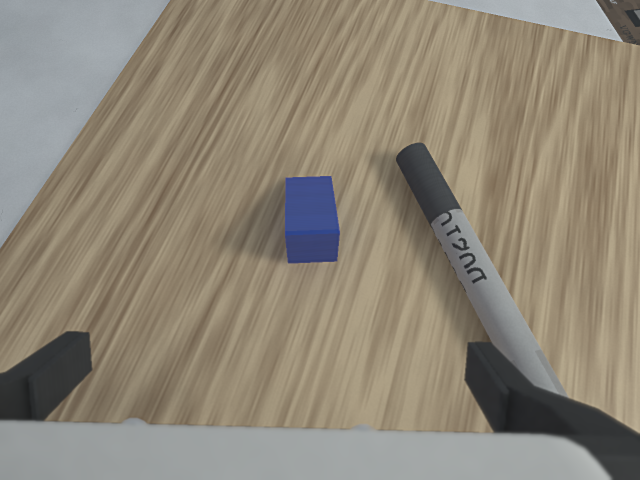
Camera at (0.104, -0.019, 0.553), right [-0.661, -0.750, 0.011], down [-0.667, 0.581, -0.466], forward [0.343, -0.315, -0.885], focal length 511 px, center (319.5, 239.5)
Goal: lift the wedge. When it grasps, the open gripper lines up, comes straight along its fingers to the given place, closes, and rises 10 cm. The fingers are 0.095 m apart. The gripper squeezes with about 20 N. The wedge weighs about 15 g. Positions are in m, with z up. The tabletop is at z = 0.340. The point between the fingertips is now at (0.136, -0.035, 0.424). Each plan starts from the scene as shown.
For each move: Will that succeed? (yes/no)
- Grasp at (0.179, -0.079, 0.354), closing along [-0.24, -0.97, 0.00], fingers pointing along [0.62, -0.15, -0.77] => no
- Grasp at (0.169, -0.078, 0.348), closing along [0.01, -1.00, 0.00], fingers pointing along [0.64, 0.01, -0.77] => no
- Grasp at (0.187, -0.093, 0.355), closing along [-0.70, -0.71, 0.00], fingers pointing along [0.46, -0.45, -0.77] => yes
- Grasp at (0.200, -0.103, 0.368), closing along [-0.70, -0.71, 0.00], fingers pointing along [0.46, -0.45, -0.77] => no
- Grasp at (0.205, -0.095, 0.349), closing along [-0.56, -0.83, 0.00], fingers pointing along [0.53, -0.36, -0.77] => yes
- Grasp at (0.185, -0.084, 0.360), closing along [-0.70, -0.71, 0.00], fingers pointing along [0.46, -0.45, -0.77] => yes
